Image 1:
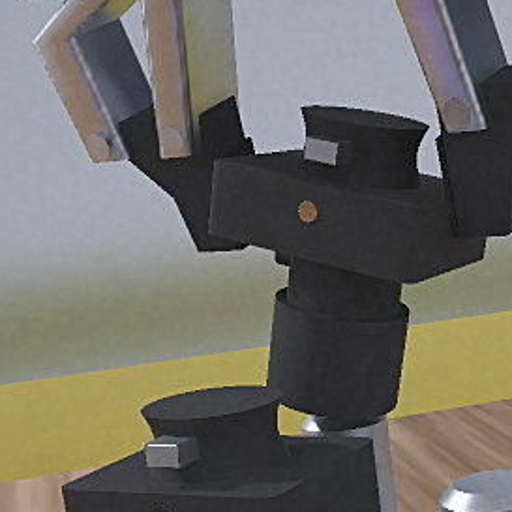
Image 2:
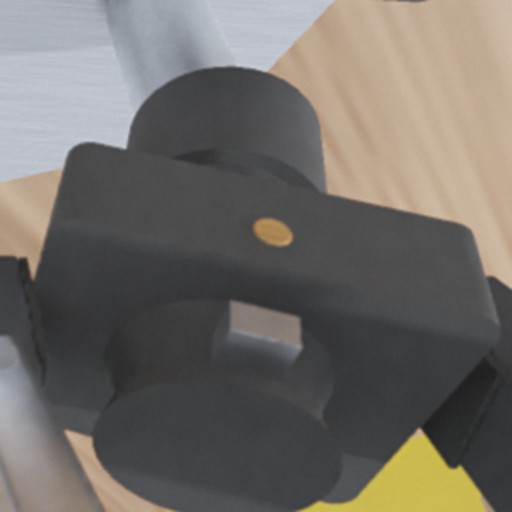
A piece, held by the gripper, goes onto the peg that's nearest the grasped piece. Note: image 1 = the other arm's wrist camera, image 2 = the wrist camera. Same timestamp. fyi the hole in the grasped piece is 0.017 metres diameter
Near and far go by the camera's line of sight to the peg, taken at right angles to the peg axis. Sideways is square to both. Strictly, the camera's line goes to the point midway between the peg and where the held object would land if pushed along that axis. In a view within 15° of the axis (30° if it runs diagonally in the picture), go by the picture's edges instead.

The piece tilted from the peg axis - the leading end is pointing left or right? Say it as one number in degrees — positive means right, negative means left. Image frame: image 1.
-13
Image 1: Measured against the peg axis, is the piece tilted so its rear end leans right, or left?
Right
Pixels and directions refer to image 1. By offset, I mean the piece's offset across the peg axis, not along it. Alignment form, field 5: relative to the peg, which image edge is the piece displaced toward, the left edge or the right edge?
Left edge
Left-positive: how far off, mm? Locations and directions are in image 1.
1.7 mm
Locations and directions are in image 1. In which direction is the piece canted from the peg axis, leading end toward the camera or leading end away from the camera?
Away
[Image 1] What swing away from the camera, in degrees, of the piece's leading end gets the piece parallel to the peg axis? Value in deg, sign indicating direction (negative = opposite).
-7
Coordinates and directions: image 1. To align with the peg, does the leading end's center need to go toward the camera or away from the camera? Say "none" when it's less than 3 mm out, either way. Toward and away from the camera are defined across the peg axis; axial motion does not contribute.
none
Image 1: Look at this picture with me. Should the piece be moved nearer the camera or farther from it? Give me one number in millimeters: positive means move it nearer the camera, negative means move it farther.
-1.8 mm
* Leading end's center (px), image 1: [331, 396]
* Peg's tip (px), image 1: [343, 410]
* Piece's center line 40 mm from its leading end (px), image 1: [358, 173]
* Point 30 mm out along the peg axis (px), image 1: [323, 244]
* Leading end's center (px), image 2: [220, 142]
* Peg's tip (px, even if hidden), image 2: [204, 142]
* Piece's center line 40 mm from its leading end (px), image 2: [213, 377]
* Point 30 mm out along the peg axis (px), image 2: [267, 308]
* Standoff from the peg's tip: 0.0031 m
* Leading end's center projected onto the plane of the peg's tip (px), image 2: [215, 128]
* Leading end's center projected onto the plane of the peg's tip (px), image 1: [333, 413]
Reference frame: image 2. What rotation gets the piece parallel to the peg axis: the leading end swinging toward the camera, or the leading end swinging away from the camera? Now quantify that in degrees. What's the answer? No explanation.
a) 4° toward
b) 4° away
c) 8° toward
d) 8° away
c
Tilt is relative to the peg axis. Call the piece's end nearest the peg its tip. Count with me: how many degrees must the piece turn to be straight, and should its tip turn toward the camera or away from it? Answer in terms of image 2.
8 degrees, toward the camera.
